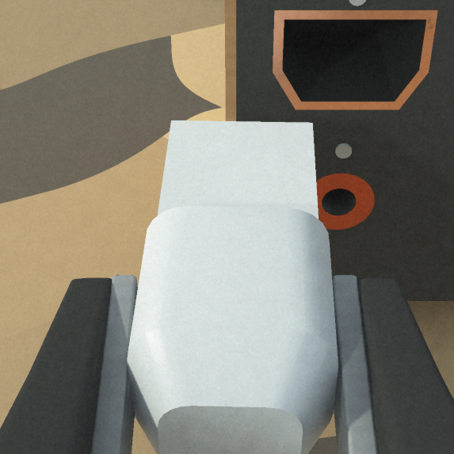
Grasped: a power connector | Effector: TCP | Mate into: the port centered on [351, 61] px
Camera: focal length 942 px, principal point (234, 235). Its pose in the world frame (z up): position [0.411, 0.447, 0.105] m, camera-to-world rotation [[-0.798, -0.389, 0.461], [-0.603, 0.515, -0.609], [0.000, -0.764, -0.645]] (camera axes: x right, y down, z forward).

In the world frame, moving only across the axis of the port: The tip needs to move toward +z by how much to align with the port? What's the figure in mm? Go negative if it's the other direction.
8
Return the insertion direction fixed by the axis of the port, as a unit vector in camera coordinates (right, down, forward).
[0.00, -0.65, 0.76]
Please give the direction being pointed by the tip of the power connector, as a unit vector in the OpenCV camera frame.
[0.03, -0.65, 0.76]
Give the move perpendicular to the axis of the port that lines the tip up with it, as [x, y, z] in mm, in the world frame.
[-10.1, -7.6, 7.6]
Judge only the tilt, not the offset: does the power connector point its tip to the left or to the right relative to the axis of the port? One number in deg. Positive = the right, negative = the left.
2
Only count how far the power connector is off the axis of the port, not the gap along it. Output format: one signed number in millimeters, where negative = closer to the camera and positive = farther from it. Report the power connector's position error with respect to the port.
6
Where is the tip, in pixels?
(241, 158)
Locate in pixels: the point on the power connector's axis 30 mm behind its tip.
(233, 356)
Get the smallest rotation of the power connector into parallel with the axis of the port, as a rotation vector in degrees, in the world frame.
[0, 0, 2]
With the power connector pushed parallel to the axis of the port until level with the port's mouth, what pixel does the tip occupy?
(241, 117)
